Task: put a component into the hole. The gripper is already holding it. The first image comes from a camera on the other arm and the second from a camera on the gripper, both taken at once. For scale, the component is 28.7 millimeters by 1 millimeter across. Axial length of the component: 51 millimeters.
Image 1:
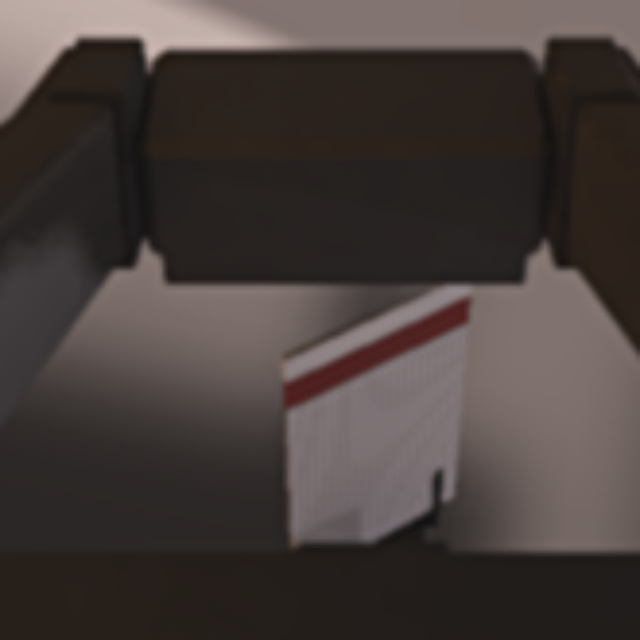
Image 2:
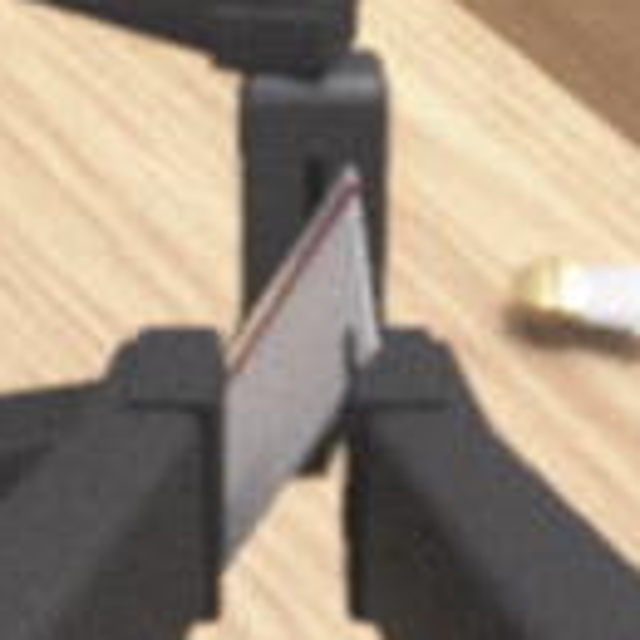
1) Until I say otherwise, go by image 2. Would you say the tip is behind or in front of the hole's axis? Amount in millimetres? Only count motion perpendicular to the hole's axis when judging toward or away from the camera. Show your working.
Image 2: tip at (288, 268), hole at (314, 271)
Image 1: tip at (380, 313), hole at (345, 236)
Let g be the gap along the axis, d the offset away from image 2's camera, and s the offset to the right in image 2
s ≈ -3.2 mm
In image 2 it looks -0.5 mm out along the axis: 0.37 g + 0.93 d + 0.02 s = -0.5
In image 1 it looks 9.8 mm out along the axis: 0.7 g - 0.02 d - 0.71 s = 9.8
Solving: g = 10.6 mm, d = -4.7 mm
Answer: 4.7 mm in front
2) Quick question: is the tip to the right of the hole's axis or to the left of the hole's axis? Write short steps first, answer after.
Tip at (288, 268), hole at (314, 271)
Gap along the axis ≈ 10.6 mm
Pushed straight in, it lands at (288, 237)
Its miss has a component of 25.0 px to the left
Scale that way ≈ 7.88 px/mm
Offset = 25.0 / 7.88 = 3.2 mm
Answer: left
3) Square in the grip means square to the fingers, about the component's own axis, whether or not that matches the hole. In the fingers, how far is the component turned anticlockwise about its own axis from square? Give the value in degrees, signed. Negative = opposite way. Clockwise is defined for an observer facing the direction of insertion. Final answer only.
-31
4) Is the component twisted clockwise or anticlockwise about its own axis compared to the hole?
clockwise
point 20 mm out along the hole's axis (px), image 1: (345, 340)
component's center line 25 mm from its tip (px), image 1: (377, 432)
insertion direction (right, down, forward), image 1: [0.00, -0.82, -0.58]
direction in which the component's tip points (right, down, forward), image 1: [0.00, -0.82, -0.58]
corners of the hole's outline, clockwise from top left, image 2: (306, 158), (323, 158), (321, 377), (305, 377)
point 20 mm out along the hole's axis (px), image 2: (317, 334)
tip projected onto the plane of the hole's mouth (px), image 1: (381, 255)
